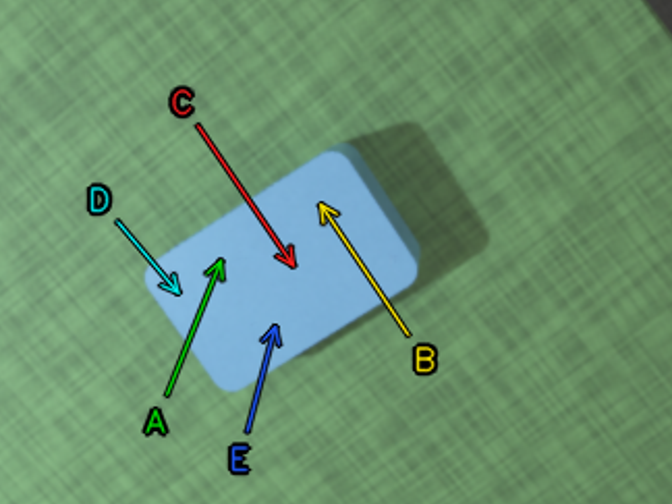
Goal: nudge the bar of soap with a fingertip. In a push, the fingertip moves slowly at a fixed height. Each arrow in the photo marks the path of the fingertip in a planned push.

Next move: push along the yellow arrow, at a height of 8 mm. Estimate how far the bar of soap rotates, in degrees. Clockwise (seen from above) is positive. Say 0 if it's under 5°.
-43

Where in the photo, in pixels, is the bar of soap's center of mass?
(288, 264)

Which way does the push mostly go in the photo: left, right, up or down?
up
